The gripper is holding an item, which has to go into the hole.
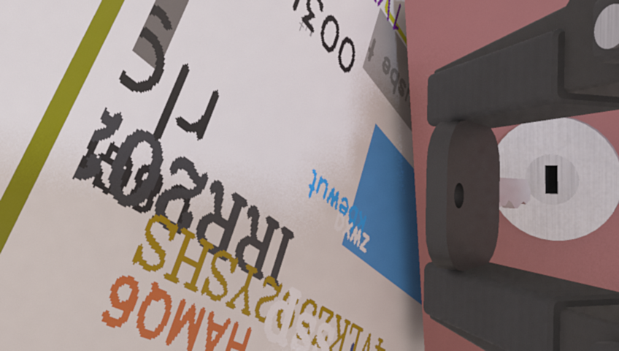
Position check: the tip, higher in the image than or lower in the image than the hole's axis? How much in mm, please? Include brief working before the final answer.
Tip at (524, 194), hole at (551, 179)
Gap along the axis ≈ 22.7 mm
Pushed straight in, it lands at (551, 174)
Its miss has a component of 4.7 px toward the top of the picture
Scale that way ≈ 4.01 px/mm
Offset = 4.7 / 4.01 = 1.2 mm
Answer: 1.2 mm higher
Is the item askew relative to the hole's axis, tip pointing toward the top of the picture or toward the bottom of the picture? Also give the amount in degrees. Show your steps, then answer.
Tip at (524, 194)
30 mm back along its center line: (473, 195)
If it were straight, that would be at (475, 232)
The difference has a component of 35.0 px toward the top of the picture
At about 5.61 px/mm, that's 35.0 / 5.61 = 6.2 mm
Its rear end leans asin(6.2 / 30) = 12° that way, so its tip points toward the bottom of the picture
Answer: 12° down
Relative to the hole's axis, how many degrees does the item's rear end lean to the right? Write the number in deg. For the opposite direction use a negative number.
-2
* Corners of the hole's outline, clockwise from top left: (544, 165), (557, 165), (558, 194), (545, 193)
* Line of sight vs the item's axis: 16°
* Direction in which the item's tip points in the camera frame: [0.59, 0.02, 0.81]
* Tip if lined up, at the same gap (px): (525, 200)
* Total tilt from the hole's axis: 12°
